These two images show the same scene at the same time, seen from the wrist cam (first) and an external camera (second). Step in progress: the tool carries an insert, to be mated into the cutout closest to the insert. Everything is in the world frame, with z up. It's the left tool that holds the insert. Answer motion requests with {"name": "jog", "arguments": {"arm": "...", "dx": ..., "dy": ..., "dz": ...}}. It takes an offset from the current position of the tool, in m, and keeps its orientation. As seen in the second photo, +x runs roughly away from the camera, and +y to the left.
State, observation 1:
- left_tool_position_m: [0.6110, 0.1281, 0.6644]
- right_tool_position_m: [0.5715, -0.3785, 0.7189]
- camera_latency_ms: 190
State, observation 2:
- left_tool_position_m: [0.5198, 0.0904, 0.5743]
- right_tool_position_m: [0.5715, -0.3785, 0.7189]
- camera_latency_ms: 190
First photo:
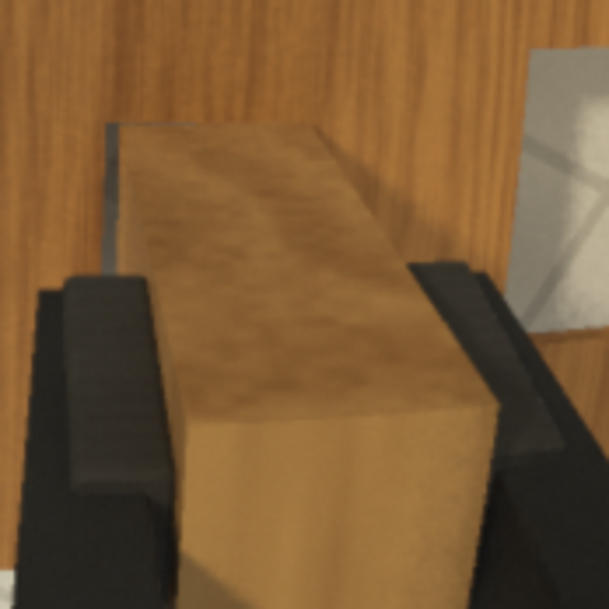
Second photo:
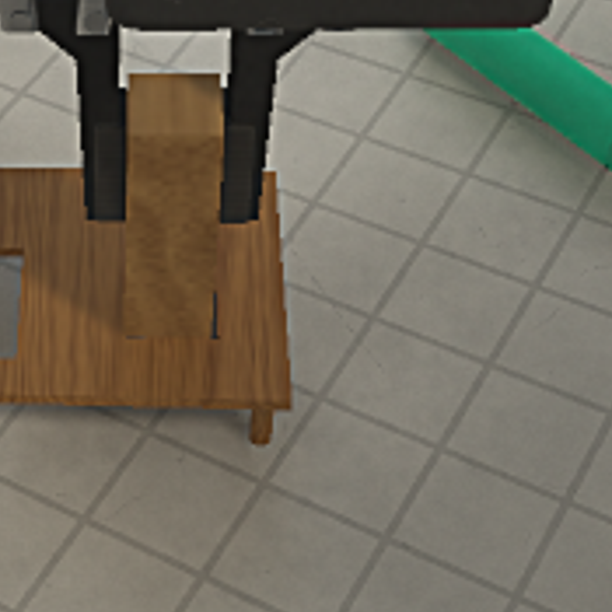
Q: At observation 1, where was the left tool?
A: [0.6110, 0.1281, 0.6644]
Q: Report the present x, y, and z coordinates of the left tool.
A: [0.5198, 0.0904, 0.5743]
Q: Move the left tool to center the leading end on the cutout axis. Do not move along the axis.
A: {"name": "jog", "arguments": {"arm": "left", "dx": 0.0006, "dy": -0.0010, "dz": 0.0000}}
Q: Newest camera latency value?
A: 190 ms
